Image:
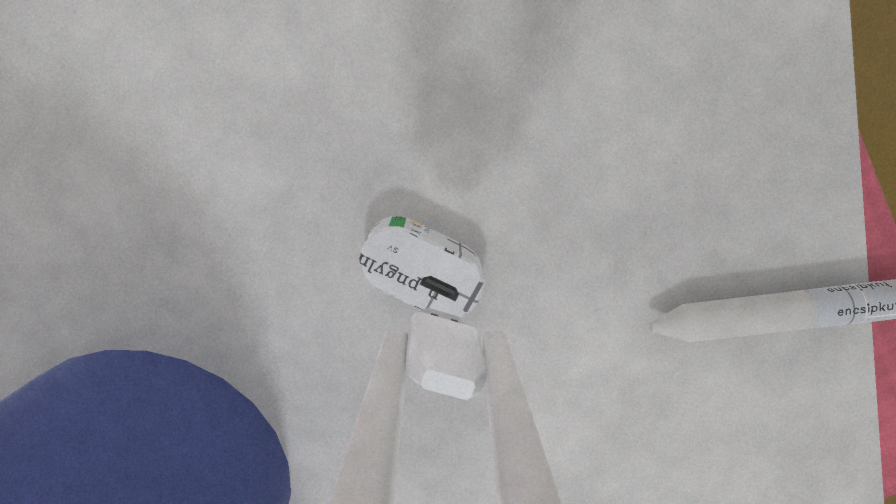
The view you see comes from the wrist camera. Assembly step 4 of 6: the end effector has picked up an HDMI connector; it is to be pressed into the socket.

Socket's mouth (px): (440, 287)
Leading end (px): (441, 318)
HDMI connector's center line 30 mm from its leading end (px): (446, 367)
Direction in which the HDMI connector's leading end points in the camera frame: [-0.05, -0.28, 0.96]
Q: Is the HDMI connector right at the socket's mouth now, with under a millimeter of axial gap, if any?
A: No
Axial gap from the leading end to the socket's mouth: 28.7 mm
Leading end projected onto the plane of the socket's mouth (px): (442, 283)
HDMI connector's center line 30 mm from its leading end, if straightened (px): (439, 370)
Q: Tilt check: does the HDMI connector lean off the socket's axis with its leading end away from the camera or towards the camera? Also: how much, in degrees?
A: Away, 2°
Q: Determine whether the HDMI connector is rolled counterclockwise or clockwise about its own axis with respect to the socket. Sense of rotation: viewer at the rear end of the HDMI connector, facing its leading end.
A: Counterclockwise
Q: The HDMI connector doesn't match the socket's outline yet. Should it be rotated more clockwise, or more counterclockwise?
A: It should be rotated more clockwise.
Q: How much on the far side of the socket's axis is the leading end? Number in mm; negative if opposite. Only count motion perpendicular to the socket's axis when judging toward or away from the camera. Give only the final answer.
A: -1.6
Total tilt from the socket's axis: 4°
